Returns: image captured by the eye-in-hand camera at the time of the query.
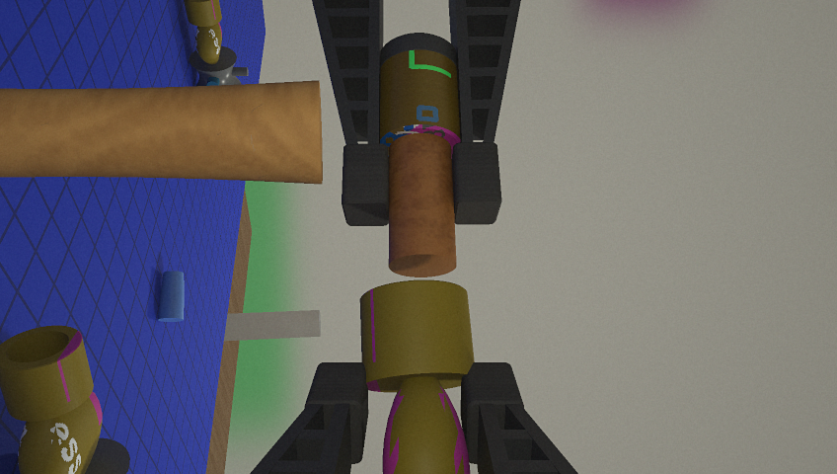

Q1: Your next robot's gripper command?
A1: Tilt the held cover's rear end 3° left, pivoting on its leading end. Shift the held cover 2.1 mm right. Then push it straight on.
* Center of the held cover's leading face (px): (413, 296)
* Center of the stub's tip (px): (422, 266)
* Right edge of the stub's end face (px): (456, 265)
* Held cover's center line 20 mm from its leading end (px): (419, 389)
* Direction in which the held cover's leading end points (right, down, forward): [-0.07, -0.92, 0.39]
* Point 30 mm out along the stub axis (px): (425, 404)
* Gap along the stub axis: 7.0 mm
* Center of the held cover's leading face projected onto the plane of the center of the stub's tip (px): (413, 266)
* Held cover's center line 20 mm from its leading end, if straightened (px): (415, 390)
